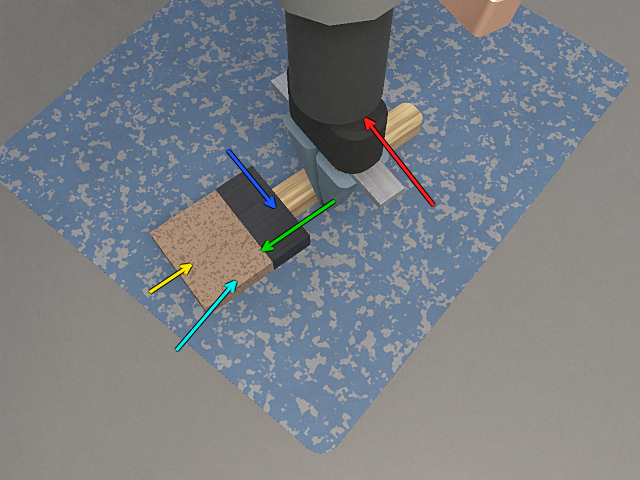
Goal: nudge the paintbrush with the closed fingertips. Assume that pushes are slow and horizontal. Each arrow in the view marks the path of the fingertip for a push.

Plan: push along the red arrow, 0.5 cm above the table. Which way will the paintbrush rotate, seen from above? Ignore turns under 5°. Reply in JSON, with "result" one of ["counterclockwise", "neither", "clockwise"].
{"result": "counterclockwise"}
